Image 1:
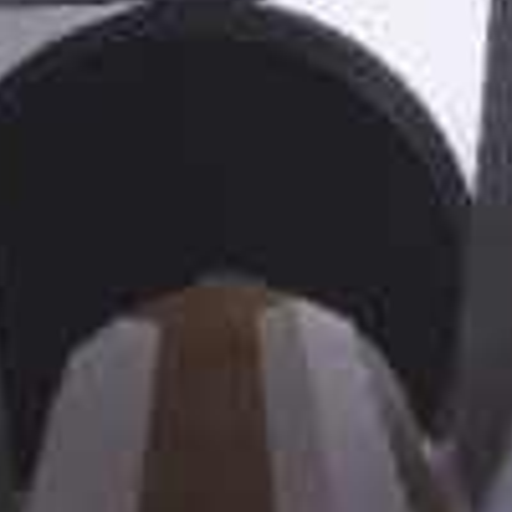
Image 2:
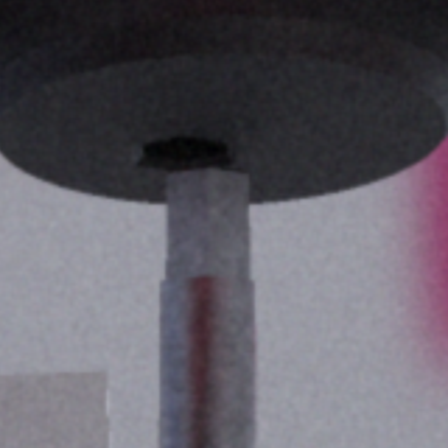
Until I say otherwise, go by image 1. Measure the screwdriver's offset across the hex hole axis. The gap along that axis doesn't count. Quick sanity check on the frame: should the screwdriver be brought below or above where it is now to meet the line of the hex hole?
Below

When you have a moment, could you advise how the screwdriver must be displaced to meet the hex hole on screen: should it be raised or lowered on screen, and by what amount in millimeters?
Lowered, 2.1 mm

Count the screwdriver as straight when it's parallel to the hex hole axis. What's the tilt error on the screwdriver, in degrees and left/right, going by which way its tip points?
4.6° left

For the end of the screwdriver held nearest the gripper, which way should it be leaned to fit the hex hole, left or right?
left

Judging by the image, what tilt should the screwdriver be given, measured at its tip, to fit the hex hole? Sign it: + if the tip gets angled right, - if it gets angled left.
4.6°
